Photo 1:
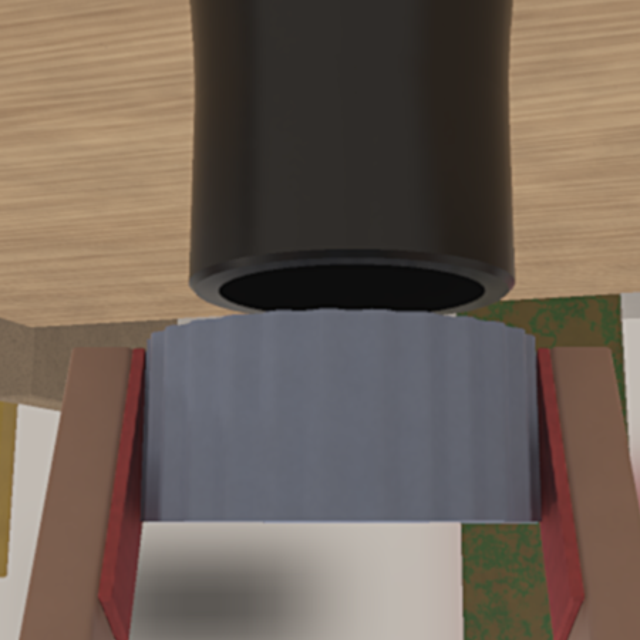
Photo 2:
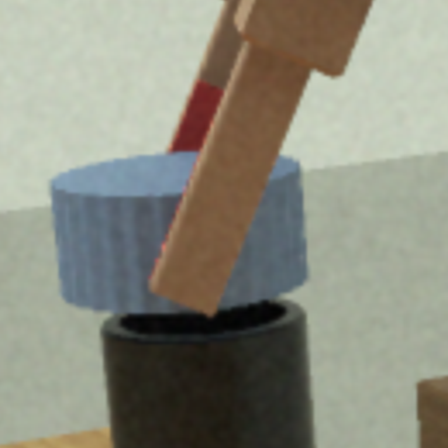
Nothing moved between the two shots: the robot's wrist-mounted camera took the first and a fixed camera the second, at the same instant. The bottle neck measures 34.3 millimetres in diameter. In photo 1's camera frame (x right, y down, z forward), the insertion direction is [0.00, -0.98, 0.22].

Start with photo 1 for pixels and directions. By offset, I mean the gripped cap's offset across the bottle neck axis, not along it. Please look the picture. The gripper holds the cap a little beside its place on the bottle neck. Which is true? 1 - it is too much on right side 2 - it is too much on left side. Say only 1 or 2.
2
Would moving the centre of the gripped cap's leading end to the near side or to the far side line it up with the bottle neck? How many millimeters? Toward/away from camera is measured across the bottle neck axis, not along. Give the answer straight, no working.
2.5 mm to the near side
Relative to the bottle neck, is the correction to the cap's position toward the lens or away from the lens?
Toward the lens
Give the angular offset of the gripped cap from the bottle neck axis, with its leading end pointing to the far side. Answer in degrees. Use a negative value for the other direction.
0
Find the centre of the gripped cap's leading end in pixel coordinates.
[341, 345]
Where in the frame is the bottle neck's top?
[351, 294]
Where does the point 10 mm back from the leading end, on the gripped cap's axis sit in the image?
[341, 439]
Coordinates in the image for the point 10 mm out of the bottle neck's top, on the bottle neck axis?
[351, 388]
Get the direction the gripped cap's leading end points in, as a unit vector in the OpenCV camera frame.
[0.00, -0.98, 0.22]
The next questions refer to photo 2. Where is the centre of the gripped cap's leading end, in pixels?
[185, 285]
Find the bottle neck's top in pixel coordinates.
[203, 316]
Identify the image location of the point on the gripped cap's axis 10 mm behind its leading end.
[179, 224]
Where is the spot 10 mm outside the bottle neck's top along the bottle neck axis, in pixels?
[197, 255]
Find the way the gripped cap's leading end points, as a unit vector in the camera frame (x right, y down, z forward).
[0.06, 0.92, 0.40]
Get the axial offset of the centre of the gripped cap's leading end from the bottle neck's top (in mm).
5.1
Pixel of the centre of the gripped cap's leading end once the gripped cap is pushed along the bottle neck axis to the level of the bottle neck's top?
[187, 316]
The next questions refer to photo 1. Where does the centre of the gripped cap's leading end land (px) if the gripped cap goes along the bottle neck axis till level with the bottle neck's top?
[341, 298]
